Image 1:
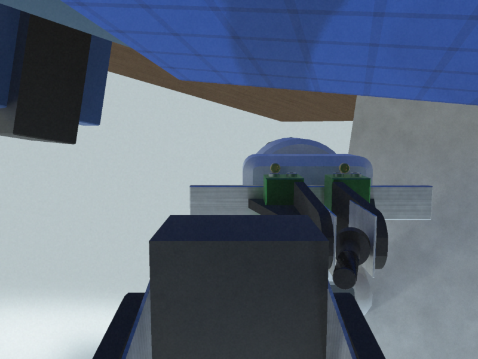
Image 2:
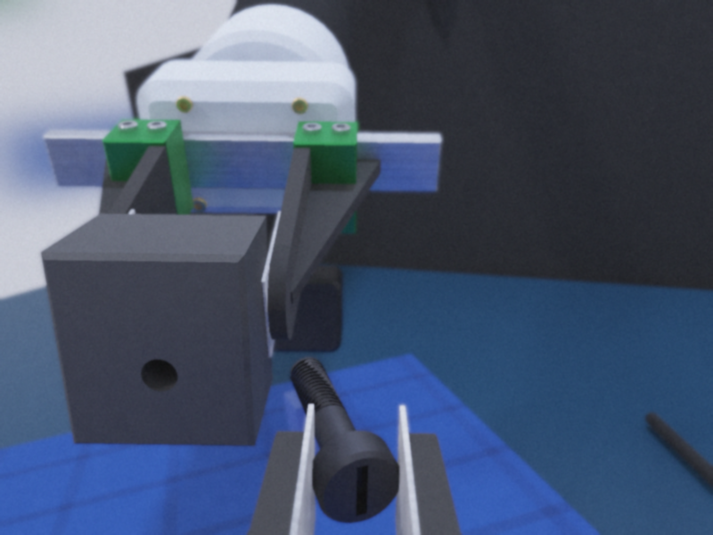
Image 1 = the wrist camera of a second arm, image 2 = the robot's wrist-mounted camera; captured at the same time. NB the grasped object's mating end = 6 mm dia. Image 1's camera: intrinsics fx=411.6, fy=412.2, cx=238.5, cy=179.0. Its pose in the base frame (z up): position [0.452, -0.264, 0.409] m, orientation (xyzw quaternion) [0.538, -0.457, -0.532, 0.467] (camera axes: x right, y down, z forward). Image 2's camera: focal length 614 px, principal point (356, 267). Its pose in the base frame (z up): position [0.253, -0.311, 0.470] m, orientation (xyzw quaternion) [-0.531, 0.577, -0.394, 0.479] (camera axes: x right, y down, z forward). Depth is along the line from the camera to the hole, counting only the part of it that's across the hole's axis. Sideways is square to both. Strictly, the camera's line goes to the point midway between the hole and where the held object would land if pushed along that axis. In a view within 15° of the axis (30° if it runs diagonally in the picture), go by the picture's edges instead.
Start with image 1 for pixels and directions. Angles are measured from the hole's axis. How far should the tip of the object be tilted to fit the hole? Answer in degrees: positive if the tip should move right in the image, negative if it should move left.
+18°

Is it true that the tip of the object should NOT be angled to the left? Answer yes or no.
yes

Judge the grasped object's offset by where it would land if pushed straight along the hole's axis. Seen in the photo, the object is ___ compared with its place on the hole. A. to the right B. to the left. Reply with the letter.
A

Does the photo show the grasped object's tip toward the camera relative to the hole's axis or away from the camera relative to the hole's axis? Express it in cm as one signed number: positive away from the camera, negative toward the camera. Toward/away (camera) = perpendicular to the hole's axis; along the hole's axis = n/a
1.06

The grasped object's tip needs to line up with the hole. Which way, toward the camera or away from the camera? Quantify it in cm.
toward, 1.06 cm

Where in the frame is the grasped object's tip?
(344, 279)

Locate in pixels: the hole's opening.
(242, 273)

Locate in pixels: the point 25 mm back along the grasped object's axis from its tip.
(350, 248)

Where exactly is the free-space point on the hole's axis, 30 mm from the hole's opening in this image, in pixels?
(241, 241)

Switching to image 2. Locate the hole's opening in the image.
(159, 375)

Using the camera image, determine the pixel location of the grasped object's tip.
(306, 371)

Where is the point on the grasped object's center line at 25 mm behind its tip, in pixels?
(351, 467)

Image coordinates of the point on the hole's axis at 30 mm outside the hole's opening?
(85, 496)

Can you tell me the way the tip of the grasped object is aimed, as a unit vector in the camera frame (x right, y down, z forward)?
[-0.31, -0.37, 0.88]

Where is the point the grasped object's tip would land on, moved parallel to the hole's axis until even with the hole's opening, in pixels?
(306, 368)

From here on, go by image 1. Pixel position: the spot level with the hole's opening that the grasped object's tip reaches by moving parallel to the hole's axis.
(345, 280)
